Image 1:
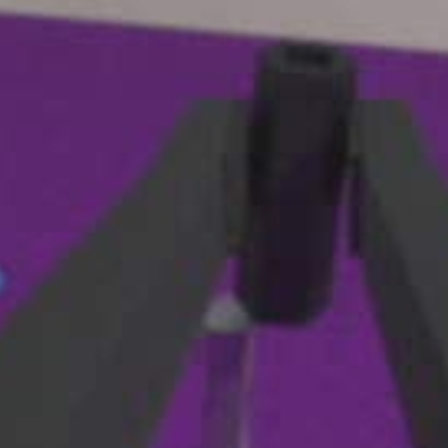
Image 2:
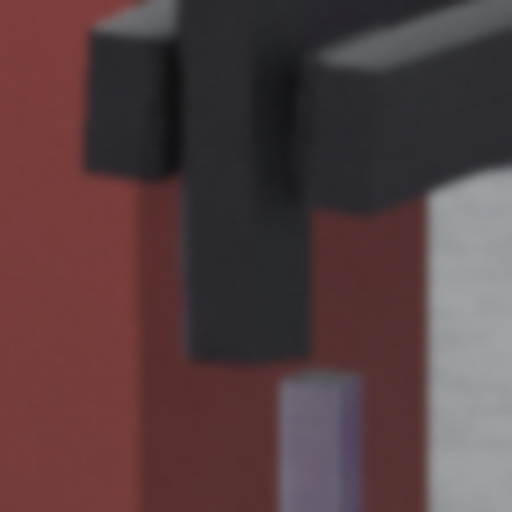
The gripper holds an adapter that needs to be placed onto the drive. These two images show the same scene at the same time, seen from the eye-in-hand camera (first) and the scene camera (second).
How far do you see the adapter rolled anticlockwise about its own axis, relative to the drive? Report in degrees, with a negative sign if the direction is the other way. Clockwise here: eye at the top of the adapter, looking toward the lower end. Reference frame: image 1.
3.4
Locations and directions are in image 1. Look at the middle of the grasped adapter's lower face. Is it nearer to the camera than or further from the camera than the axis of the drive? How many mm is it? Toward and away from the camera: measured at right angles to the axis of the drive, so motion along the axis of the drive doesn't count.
Further, 1.8 mm
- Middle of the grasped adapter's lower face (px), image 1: (280, 303)
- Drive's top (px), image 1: (230, 319)
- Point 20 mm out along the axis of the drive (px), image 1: (237, 198)
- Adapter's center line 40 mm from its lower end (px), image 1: (308, 59)
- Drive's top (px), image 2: (320, 378)
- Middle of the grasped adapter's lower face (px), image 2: (247, 356)
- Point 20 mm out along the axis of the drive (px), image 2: (320, 187)
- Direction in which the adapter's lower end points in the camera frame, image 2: [0.02, 0.98, 0.21]
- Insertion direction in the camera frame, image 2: [0.00, 0.97, 0.26]
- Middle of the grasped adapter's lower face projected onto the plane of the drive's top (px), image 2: (247, 376)
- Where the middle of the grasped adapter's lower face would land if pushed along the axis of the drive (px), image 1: (279, 315)
